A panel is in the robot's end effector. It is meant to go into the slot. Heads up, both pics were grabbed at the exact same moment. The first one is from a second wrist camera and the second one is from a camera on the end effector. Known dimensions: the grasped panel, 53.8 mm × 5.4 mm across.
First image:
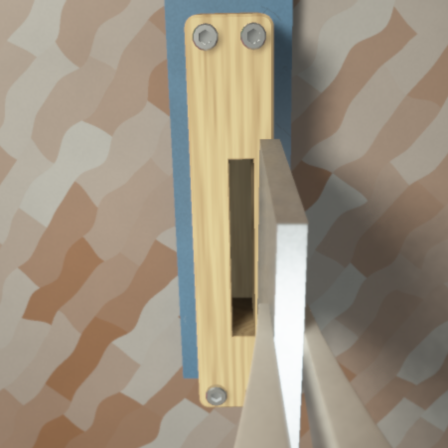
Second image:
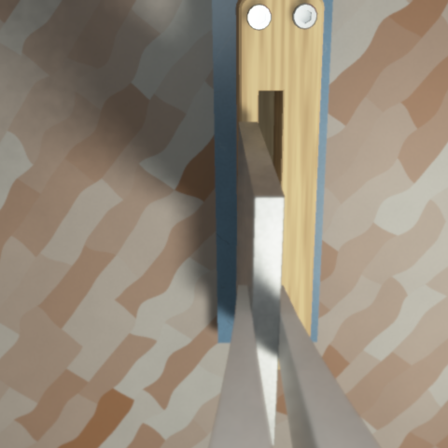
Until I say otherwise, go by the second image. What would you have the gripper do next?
Move the panel 9 mm right and 6 mm towards the camera. Then slide it straight in.

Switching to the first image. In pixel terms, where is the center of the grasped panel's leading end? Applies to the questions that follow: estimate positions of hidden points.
[267, 232]

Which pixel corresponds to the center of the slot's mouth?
[242, 252]

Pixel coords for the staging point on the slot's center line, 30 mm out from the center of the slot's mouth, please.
[245, 291]

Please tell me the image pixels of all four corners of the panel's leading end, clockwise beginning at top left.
[259, 138], [279, 138], [275, 317], [257, 317]

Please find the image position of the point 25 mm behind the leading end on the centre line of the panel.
[272, 263]

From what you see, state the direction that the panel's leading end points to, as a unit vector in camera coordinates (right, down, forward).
[0.00, -0.36, 0.93]

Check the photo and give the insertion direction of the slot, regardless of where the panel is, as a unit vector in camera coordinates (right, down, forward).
[-0.01, -0.36, 0.93]

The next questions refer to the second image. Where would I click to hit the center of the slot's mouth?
[269, 183]

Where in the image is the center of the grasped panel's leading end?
[246, 210]

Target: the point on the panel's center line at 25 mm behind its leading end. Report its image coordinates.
[250, 239]

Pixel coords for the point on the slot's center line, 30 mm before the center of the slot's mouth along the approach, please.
[278, 214]

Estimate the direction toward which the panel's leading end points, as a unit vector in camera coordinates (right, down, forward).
[0.00, -0.36, 0.93]

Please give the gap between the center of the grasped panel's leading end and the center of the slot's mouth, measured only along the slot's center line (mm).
4 mm

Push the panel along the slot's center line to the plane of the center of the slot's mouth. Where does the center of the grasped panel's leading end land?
[245, 206]

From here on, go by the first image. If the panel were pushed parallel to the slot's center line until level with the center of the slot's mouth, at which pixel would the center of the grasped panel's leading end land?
[267, 228]

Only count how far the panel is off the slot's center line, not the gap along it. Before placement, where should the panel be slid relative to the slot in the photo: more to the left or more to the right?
It should be slid more to the left.

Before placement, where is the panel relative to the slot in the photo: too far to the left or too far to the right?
It's too far to the right.
